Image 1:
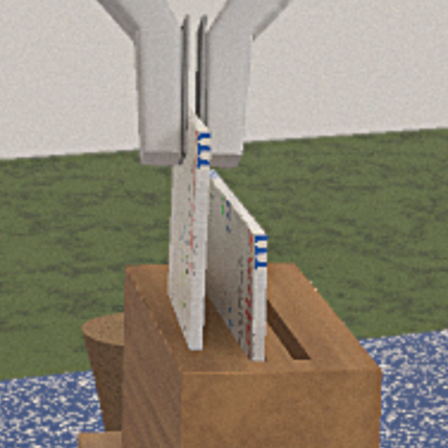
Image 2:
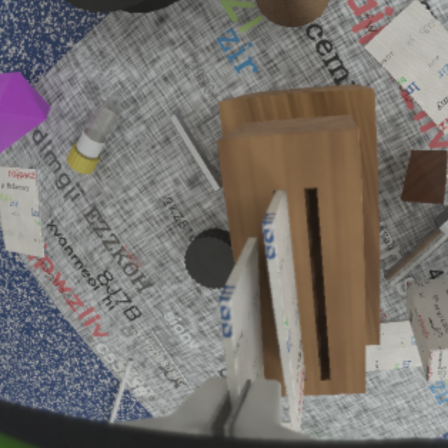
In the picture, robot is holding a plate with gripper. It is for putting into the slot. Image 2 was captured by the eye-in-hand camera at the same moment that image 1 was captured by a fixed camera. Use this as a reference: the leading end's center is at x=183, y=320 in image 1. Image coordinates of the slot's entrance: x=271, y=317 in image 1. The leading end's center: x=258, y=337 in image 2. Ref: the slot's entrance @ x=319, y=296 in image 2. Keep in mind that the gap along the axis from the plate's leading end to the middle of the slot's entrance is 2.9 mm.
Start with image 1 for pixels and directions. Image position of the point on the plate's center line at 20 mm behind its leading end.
x=187, y=223

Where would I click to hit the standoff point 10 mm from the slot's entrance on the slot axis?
x=273, y=270

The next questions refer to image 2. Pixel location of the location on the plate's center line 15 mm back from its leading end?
x=252, y=363

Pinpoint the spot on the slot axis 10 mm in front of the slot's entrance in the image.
x=318, y=313

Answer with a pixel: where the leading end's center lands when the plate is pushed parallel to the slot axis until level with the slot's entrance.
x=259, y=332

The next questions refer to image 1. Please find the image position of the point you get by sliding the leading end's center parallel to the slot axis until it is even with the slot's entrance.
x=183, y=334

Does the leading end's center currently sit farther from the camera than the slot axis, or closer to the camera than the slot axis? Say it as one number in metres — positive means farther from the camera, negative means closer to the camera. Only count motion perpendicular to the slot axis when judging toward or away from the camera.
-0.0161

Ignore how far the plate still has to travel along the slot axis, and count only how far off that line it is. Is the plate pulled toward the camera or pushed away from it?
pulled

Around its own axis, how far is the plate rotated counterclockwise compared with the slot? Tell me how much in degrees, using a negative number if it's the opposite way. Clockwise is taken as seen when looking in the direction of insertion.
-4.5

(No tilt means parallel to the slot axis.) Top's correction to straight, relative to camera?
4.7° toward the camera.

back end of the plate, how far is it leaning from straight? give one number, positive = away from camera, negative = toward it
+4.7°

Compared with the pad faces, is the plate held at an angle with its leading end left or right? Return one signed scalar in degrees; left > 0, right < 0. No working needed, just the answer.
0.0

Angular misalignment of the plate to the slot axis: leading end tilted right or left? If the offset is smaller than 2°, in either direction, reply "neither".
neither

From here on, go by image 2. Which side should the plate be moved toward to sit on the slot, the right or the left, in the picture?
right
